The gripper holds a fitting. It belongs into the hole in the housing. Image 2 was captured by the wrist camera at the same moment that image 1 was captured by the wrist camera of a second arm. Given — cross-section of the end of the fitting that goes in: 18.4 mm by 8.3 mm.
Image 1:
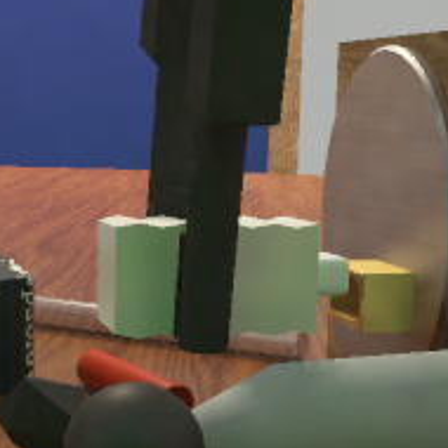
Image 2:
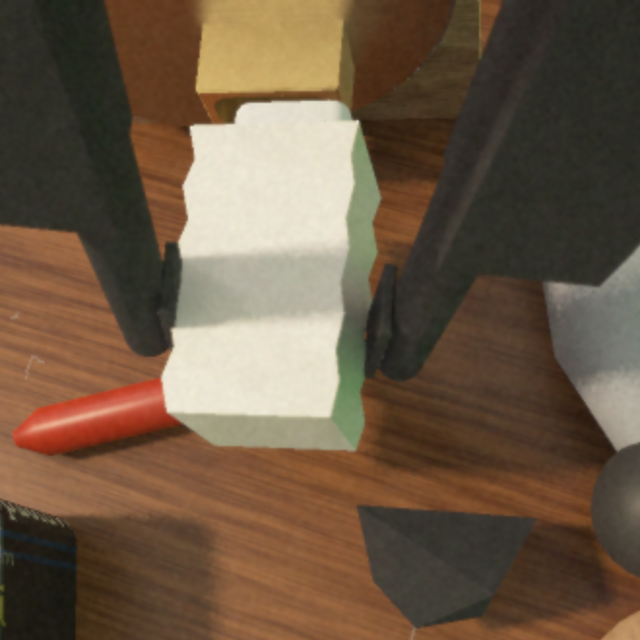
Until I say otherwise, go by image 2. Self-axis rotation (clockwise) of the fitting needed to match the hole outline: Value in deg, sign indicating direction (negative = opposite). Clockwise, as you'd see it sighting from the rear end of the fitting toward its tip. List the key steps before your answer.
Across its tip, its midline runs from (243, 117) to (349, 114)
Matched to the hole, that would run from (242, 116) to (349, 114)
So it's rolled about 1° counterclockwise
So: +1

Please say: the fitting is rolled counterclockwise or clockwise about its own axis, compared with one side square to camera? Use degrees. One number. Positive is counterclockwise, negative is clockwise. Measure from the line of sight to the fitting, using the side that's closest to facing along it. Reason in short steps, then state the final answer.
Across its tip, its midline runs from (243, 117) to (349, 114)
Square to the camera, that would run from (240, 109) to (350, 122)
So it's rolled about 16° counterclockwise
So: +16

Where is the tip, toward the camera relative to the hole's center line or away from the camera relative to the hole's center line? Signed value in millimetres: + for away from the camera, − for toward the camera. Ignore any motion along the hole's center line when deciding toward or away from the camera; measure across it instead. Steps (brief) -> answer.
Image 2: tip at (295, 115), hole at (274, 113)
Image 1: tip at (335, 273), hole at (344, 295)
Let g be the gap along the axis, d the offset away from image 2's camera, and s the offset to the right in image 2
s ≈ 3.4 mm
In image 2 it looks -0.1 mm out along the axis: 0.86 g + 0.51 d - 0.01 s = -0.1
In image 1 it looks -5.0 mm across the axis (down is positive): 0.92 d + 0.4 s = -5.0
Solving: g = 4.0 mm, d = -6.9 mm
So: -6.9

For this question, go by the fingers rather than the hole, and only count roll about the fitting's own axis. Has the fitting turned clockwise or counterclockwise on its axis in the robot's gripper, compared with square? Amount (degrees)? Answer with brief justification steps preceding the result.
Across its tip, its midline runs from (243, 117) to (349, 114)
Square in the fingers, that would run from (240, 109) to (350, 121)
So it's rolled about 15° counterclockwise
So: Counterclockwise, 15 degrees
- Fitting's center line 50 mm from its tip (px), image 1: (114, 274)
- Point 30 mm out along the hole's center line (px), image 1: (217, 297)
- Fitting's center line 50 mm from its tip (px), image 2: (268, 420)
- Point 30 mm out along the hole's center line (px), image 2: (258, 282)
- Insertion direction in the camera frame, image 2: [0.07, -0.98, 0.18]
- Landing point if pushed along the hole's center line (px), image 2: (297, 92)
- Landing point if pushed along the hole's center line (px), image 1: (352, 273)
